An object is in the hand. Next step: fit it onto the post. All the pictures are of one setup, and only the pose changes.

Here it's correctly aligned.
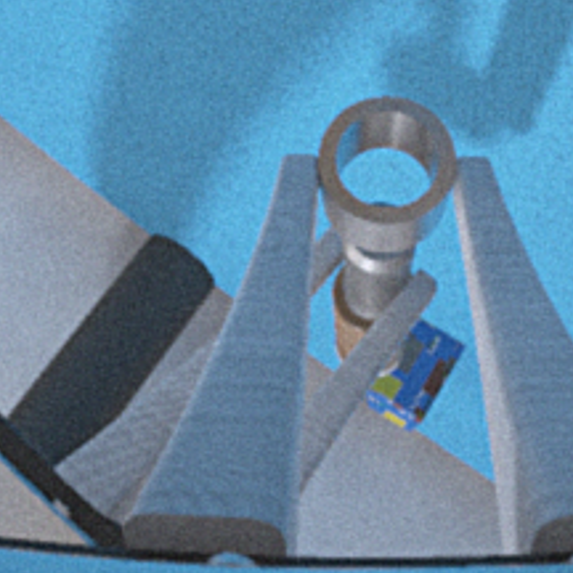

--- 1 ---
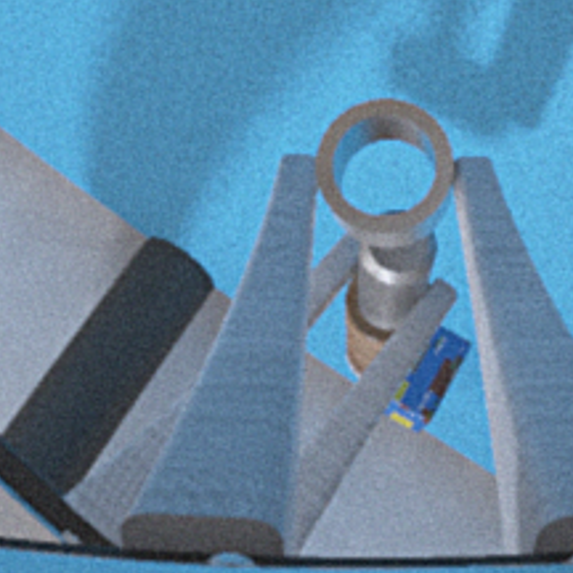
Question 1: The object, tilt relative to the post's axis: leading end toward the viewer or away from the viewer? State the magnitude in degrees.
8.4° away
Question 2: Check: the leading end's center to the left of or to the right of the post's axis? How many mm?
3.4 mm left
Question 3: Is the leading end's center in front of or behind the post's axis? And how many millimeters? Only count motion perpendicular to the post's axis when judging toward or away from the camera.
6.0 mm behind
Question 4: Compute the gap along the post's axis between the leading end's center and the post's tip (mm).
17.8

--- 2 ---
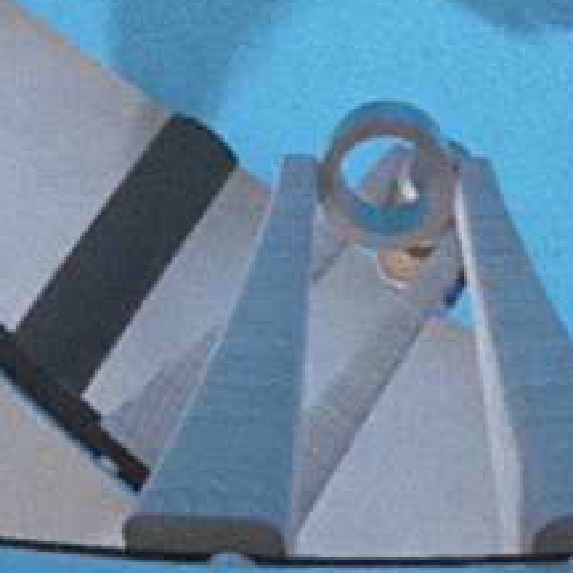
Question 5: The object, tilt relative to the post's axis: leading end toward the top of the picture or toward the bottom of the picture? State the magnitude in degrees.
28.5° up
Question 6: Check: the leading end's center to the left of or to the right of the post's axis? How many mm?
11.1 mm left
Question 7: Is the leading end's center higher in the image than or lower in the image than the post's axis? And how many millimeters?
0.4 mm lower
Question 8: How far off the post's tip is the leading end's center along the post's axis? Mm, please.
Unclear from nearly end-on: probably 8 to 29 mm. A look from the side would help.

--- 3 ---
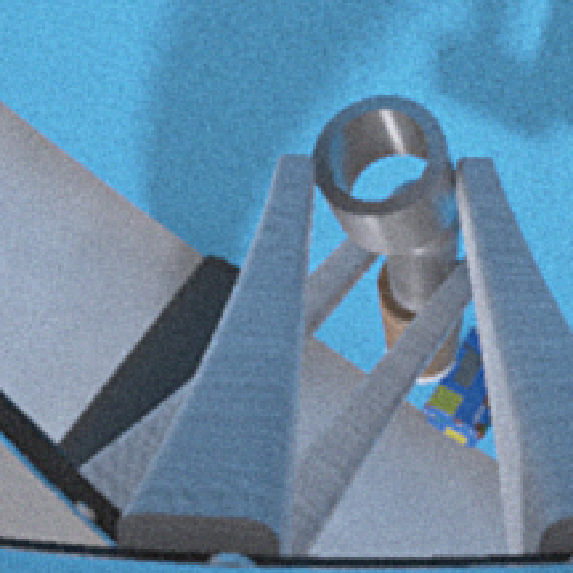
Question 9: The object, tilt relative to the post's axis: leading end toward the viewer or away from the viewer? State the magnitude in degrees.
4.9° toward
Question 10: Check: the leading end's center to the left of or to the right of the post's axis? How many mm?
4.8 mm left
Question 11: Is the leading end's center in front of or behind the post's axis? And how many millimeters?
1.5 mm in front
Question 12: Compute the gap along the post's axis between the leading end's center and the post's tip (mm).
12.3

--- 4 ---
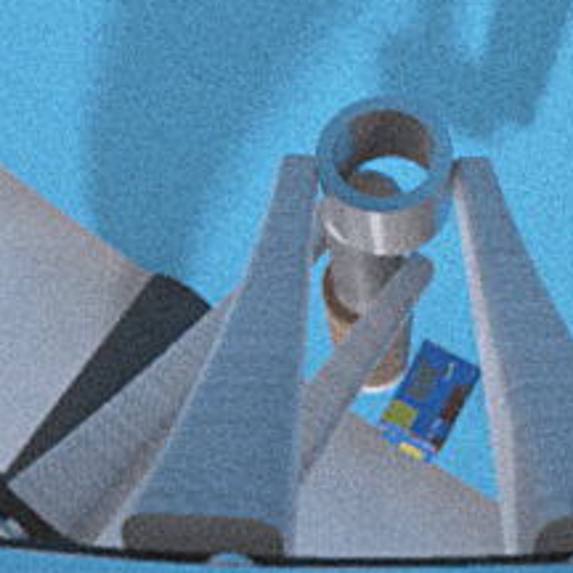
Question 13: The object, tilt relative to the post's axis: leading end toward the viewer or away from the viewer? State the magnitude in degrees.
5.6° toward
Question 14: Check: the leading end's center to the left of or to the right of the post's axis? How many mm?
4.9 mm right
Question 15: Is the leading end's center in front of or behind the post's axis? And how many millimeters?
0.2 mm behind
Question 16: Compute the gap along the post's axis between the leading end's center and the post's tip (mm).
1.5

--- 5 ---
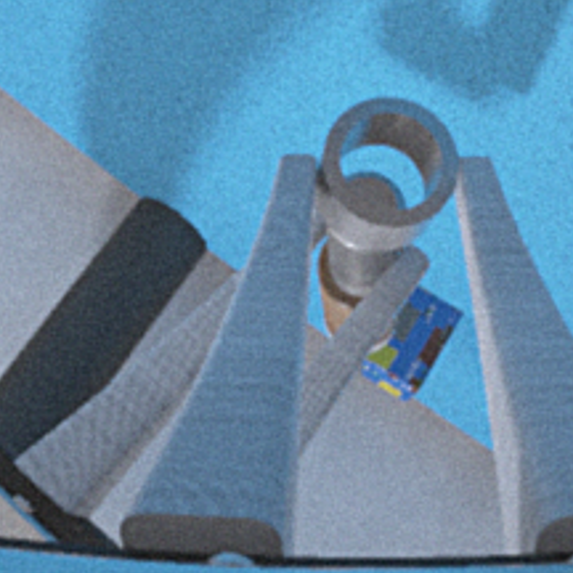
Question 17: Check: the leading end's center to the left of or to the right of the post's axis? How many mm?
2.0 mm right
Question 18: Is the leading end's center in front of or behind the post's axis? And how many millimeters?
1.4 mm behind
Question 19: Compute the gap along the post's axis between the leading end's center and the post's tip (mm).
7.3

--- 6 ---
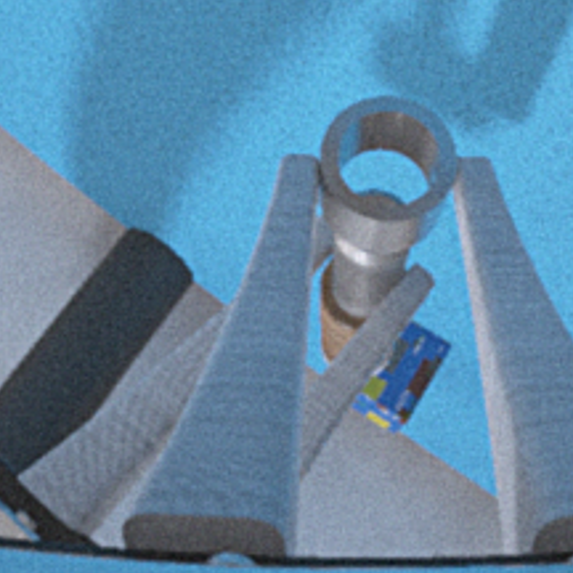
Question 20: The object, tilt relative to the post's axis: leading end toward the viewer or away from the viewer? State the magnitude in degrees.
2.2° toward
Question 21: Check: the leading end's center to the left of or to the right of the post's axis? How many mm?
0.5 mm right
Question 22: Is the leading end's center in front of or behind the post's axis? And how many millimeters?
3.2 mm behind
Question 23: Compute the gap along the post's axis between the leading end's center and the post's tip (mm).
9.4
